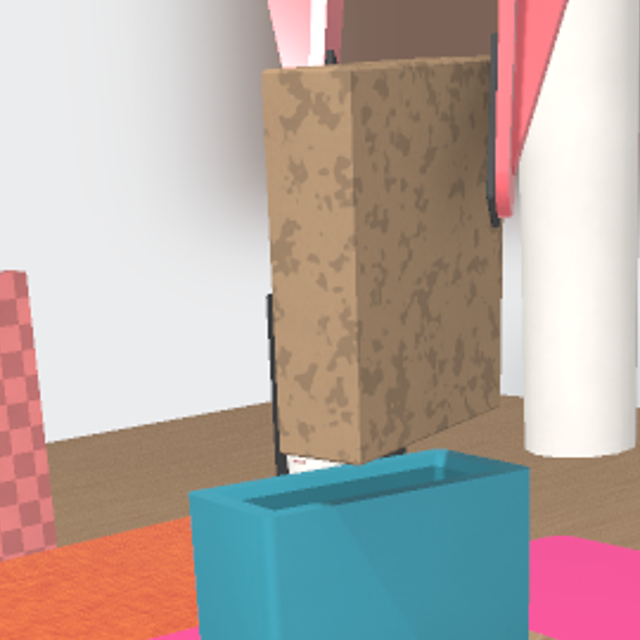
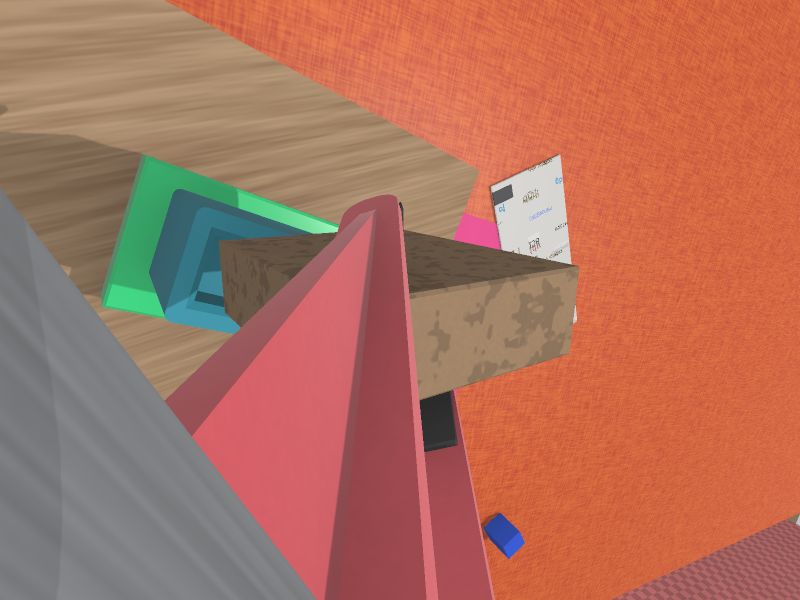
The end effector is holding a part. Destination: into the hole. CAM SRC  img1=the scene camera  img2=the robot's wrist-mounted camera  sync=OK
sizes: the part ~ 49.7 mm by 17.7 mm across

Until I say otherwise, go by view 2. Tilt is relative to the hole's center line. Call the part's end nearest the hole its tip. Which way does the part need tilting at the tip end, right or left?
Right

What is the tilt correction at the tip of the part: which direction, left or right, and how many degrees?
Right, 3°

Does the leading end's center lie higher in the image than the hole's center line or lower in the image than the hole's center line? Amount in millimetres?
10 mm higher

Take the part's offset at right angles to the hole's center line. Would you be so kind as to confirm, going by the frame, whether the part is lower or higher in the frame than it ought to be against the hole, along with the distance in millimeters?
Higher, 10 mm

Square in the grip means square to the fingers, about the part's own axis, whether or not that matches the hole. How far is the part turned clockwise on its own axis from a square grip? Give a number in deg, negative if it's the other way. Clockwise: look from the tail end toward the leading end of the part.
24

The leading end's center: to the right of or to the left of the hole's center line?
right

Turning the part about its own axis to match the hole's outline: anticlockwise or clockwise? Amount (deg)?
21 deg clockwise

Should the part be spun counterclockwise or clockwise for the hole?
Clockwise

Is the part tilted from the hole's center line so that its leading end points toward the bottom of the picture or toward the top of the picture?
down

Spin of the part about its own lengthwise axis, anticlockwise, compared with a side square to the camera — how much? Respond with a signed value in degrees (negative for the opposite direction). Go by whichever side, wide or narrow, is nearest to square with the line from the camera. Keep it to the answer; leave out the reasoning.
27
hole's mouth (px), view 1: (361, 479)
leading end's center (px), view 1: (395, 430)
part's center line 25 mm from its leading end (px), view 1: (393, 296)
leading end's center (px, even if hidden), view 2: (315, 266)
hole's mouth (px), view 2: (294, 292)
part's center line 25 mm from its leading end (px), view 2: (361, 285)
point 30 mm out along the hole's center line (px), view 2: (335, 326)
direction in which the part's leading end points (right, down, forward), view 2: [-0.56, -0.23, 0.80]
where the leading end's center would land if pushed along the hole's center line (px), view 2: (301, 257)
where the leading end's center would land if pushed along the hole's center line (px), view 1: (396, 486)

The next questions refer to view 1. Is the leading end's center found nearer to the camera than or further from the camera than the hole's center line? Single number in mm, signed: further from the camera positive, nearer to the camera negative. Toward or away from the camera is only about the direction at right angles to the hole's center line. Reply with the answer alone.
-8
